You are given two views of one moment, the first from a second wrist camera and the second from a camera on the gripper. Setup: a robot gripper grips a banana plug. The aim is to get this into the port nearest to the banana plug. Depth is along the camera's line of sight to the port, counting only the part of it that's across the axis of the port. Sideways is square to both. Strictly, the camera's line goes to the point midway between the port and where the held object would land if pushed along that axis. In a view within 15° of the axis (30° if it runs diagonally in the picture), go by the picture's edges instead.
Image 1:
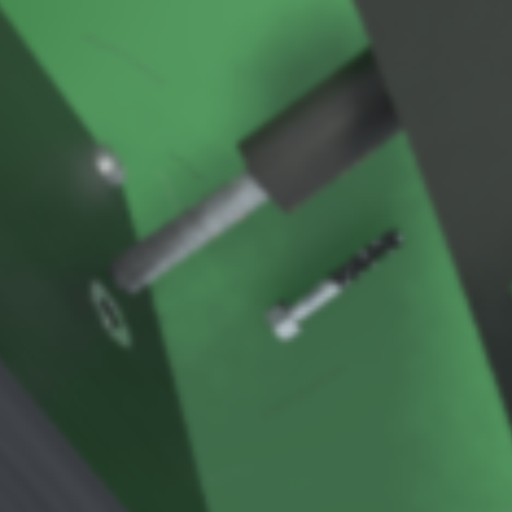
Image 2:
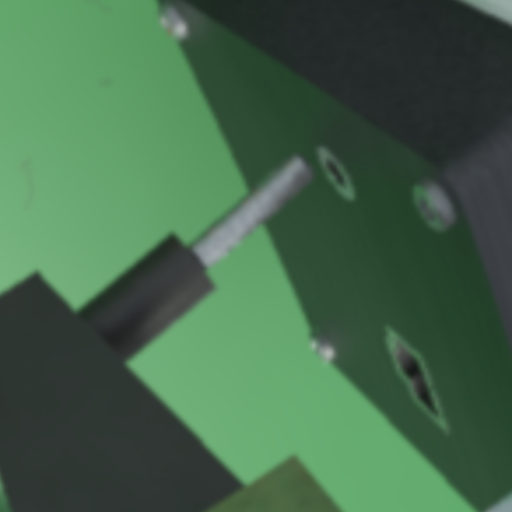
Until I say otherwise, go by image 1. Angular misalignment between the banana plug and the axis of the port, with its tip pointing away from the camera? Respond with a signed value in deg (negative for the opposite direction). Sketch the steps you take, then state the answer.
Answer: If it were straight, the banana plug would be seen about 79° from end-on
It's seen about 74° from end-on
Its rear end leans 79 - 74 = 5° nearer to the camera, so its tip points further from the camera
=> +5

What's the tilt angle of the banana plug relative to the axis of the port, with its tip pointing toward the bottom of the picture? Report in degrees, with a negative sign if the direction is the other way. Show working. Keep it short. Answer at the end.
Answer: Tip at (117, 279)
30 mm back along its center line: (362, 105)
If it were straight, that would be at (381, 130)
The difference has a component of 30.6 px toward the top of the picture
At about 10.02 px/mm, that's 30.6 / 10.02 = 3.1 mm
Its rear end leans asin(3.1 / 30) = 6° that way, so its tip points toward the bottom of the picture
=> +6

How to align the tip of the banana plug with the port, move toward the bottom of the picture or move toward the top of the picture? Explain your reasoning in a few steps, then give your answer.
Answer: Tip at (117, 279), port at (110, 314)
Gap along the axis ≈ 1.5 mm
Pushed straight in, it lands at (105, 286)
Its miss has a component of 27.1 px toward the top of the picture
Scale that way ≈ 9.85 px/mm
Offset = 27.1 / 9.85 = 2.8 mm
=> Down

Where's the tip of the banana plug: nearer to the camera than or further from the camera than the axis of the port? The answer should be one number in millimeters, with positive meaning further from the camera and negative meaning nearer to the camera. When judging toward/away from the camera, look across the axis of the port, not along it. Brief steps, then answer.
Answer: Image 1: tip at (117, 279), port at (110, 314)
Image 2: tip at (306, 163), port at (336, 173)
Let g be the gap along the axis, d the offset away from image 1's camera, and s the offset downward in image 1
s ≈ -2.7 mm
In image 1 it looks 2.3 mm out along the axis: 0.98 g + 0.21 d = 2.3
In image 2 it looks -3.2 mm across the axis (down is positive): -0.95 d - 0.31 s = -3.2
Solving: g = 1.4 mm, d = 4.2 mm
=> +4.2
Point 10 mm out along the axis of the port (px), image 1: (199, 266)
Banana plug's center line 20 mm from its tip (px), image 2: (181, 271)
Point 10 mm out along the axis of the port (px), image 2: (269, 220)
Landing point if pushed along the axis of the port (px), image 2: (315, 156)

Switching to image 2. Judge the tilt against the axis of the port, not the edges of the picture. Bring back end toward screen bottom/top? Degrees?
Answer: Toward screen top, 6°

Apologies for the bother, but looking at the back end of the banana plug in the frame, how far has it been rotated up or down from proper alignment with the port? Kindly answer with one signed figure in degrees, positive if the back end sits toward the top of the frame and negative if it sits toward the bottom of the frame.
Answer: -6°
